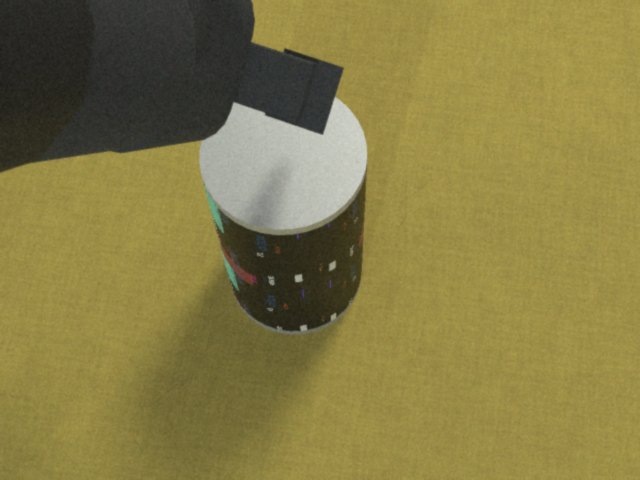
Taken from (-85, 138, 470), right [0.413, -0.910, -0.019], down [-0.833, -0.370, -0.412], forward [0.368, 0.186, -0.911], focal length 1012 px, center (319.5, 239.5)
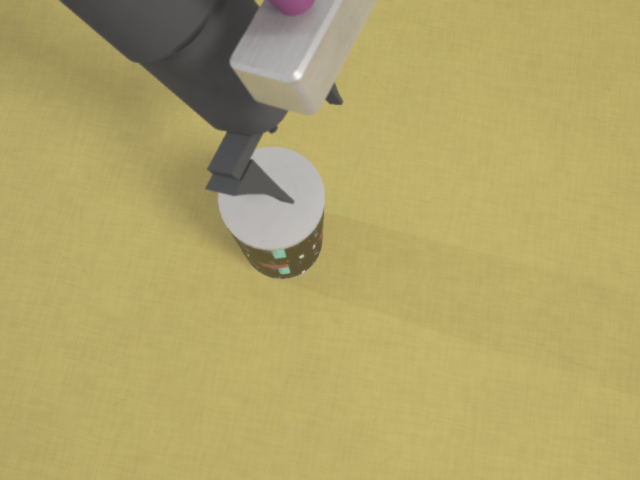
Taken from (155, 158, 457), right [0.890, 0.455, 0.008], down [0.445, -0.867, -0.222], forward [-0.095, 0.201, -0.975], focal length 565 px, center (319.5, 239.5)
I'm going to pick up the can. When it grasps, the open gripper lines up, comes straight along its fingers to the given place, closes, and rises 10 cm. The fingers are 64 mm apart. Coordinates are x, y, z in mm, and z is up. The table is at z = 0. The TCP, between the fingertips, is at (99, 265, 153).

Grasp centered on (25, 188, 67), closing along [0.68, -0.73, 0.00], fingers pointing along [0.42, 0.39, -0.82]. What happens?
The fingers miss it, and close on air.
